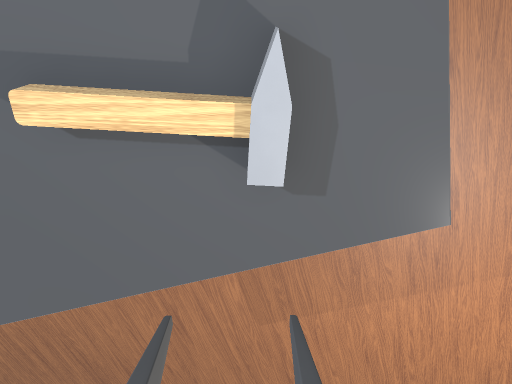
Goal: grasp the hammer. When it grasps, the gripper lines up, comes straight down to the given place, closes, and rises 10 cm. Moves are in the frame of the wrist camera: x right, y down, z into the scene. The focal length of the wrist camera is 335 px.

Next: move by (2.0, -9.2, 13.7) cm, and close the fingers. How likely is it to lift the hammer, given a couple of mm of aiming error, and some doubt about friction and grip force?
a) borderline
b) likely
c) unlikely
b

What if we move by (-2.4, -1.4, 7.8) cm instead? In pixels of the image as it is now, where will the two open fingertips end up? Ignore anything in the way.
(166, 254) and (242, 254)

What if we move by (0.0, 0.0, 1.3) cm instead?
(179, 308) and (286, 308)
